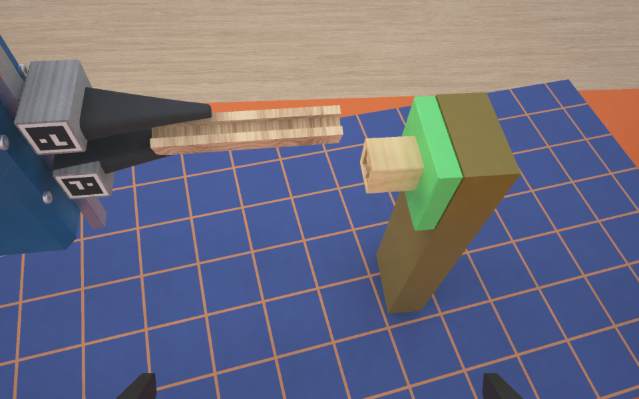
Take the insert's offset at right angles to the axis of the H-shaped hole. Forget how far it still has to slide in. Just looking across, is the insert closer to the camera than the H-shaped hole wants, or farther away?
closer
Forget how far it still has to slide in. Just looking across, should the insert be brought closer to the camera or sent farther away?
farther away
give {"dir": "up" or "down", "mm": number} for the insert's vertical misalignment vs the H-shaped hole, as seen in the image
{"dir": "up", "mm": 19.0}
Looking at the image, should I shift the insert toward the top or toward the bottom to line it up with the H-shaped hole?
Shift it toward the bottom of the image.
